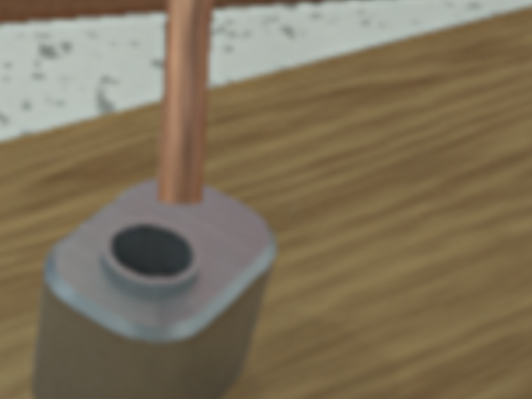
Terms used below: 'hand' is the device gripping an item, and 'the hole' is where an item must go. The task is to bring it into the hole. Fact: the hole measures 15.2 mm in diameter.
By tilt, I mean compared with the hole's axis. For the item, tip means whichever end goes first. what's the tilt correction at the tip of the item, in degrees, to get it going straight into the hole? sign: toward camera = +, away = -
-23°
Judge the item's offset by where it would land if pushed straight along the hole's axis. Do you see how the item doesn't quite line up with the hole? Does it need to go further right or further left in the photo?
It needs to go further left.
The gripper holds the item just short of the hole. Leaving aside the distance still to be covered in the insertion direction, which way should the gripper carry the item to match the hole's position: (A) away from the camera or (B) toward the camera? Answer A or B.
A
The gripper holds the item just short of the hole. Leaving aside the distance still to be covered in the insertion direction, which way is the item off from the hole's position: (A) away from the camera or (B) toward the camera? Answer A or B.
B
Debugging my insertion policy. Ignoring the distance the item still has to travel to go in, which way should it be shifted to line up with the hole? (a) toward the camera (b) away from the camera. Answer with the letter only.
b
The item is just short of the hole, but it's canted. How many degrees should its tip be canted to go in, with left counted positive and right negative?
+8°
